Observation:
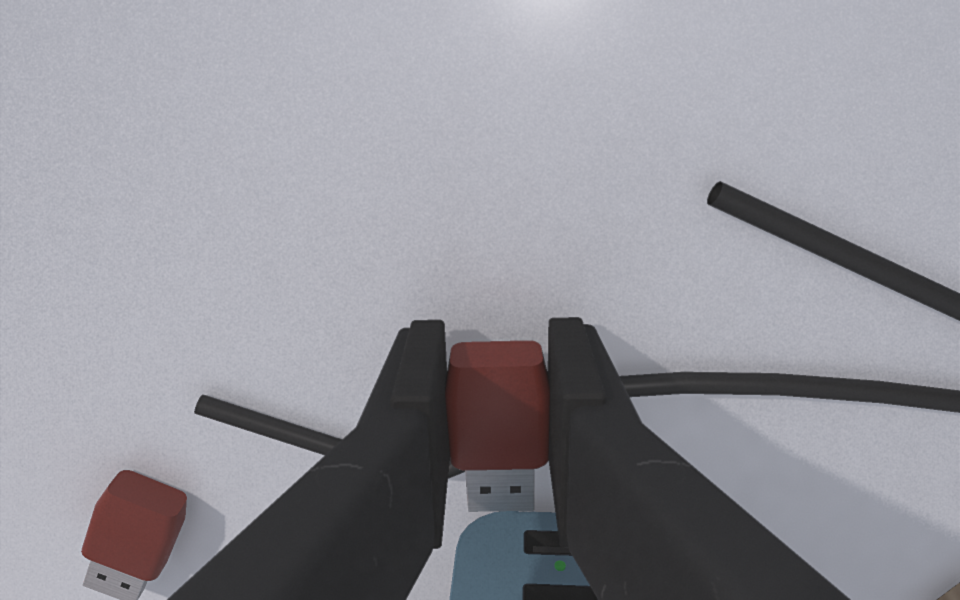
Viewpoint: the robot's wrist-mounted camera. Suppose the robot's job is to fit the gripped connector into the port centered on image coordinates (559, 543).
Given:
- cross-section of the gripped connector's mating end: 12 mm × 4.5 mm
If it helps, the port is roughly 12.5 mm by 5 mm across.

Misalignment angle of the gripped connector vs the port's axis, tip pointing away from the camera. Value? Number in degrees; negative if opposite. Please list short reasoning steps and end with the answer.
If it were straight, the gripped connector would be seen about 45° from end-on
It's seen about 42° from end-on
Its back end leans 45 - 42 = 3° nearer to the camera, so its tip points further from the camera
Final answer: 3
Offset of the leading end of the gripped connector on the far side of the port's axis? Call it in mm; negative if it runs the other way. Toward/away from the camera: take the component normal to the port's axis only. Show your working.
Tip at (500, 502), port at (559, 543)
Gap along the axis ≈ 8.2 mm
Pushed straight in, it lands at (501, 534)
Its miss has a component of 6.8 px further from the camera
Scale that way ≈ 4.2 px/mm
Offset = 6.8 / 4.2 = 1.6 mm
Final answer: 1.6
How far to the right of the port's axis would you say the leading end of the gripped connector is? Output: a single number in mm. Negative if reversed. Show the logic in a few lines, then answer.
Tip at (500, 502), port at (559, 543)
Gap along the axis ≈ 8.2 mm
Pushed straight in, it lands at (501, 534)
Its miss has a component of 57.4 px to the left
Scale that way ≈ 5.37 px/mm
Offset = 57.4 / 5.37 = 10.7 mm
Final answer: -10.7
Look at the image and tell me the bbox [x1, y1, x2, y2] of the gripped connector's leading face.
[467, 492, 534, 512]
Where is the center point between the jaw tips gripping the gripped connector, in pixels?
(497, 385)
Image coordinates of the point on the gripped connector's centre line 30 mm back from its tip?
(496, 371)
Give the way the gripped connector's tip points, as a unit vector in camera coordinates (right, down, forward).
[0.04, 0.86, 0.52]
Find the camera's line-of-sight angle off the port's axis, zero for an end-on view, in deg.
42°
